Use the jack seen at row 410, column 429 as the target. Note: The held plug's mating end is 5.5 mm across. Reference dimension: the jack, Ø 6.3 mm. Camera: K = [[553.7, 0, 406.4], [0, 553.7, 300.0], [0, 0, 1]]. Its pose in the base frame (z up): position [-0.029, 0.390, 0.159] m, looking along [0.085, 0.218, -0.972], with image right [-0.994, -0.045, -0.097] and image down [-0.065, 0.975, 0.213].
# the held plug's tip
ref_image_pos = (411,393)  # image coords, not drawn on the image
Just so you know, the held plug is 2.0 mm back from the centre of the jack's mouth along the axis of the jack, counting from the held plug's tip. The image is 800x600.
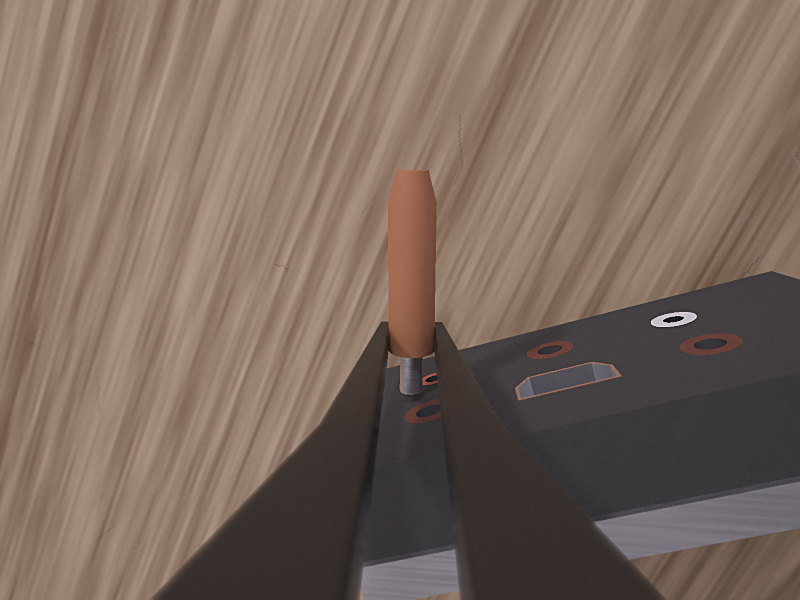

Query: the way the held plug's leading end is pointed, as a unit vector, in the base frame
[-0.04, 1.00, -0.03]

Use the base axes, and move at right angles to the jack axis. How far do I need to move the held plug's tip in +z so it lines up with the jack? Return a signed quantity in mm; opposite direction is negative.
8.4

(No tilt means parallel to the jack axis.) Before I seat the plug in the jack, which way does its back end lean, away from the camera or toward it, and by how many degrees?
Toward the camera, by 5.2 degrees.

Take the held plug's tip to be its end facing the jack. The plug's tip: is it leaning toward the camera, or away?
away

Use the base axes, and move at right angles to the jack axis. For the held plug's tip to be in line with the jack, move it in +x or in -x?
-x

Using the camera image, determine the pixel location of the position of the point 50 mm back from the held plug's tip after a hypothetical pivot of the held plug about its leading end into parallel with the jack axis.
(348,190)

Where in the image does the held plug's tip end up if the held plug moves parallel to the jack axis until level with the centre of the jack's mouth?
(413,400)

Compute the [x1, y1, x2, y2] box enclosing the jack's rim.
[416, 404, 442, 417]

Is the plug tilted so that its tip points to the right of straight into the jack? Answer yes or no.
no

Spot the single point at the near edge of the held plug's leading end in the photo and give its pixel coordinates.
(411,396)

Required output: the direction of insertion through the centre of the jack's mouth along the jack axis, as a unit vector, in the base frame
[-0.33, 0.94, 0.00]

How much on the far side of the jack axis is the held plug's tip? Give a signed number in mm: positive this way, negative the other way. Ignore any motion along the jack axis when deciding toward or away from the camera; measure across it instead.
9.1

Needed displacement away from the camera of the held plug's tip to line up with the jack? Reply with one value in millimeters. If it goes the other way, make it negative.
-9.1

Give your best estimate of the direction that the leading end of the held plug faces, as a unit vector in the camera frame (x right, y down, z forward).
[0.00, 0.97, 0.25]

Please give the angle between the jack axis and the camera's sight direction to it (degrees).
68.3°

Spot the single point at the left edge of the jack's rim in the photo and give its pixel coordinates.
(416,415)

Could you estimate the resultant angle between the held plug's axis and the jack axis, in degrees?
17.1°
